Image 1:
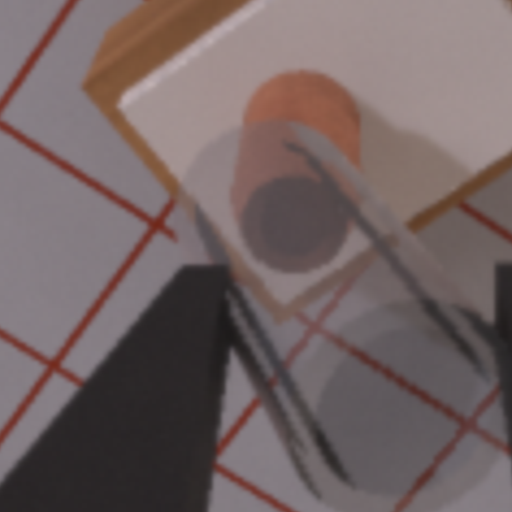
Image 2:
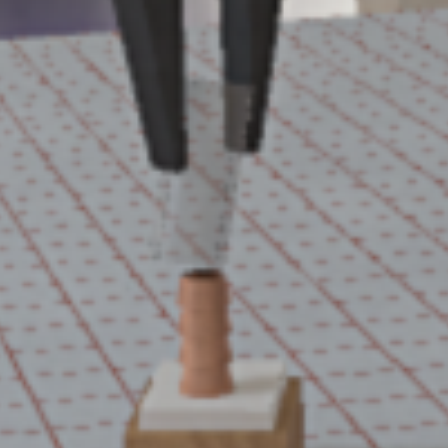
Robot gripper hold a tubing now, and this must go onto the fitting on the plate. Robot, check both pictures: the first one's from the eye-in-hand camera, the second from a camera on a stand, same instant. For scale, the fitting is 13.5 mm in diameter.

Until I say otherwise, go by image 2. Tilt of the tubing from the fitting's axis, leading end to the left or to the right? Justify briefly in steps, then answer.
Leading end at (186, 263)
30 mm back along its center line: (205, 137)
If it were straight, that would be at (181, 138)
The difference has a component of 24.1 px to the right
At about 4.3 px/mm, that's 24.1 / 4.3 = 5.6 mm
Its back end leans asin(5.6 / 30) = 11° that way, so its leading end points to the left
=> Left

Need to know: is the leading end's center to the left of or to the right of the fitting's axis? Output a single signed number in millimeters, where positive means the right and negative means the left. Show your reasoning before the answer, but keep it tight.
Leading end at (186, 263), fitting at (203, 274)
Gap along the axis ≈ 2.7 mm
Pushed straight on, it lands at (186, 274)
Its miss has a component of 16.6 px to the left
Scale that way ≈ 4.26 px/mm
Offset = 16.6 / 4.26 = 3.9 mm
=> -3.9

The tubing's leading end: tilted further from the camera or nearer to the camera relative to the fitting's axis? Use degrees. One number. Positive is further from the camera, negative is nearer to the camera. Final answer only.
-13
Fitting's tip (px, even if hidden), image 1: (293, 225)
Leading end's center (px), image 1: (265, 208)
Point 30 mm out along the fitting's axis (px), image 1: (282, 369)
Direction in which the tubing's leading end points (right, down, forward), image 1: [-0.27, -0.28, 0.92]
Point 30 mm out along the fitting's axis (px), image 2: (198, 148)
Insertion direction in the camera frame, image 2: [0.05, 0.96, 0.29]
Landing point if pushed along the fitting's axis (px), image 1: (267, 197)

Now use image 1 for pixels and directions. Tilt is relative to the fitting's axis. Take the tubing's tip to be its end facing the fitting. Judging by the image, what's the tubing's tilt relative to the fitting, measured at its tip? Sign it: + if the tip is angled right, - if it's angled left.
-17°

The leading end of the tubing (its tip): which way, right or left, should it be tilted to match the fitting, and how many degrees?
Right, 17°
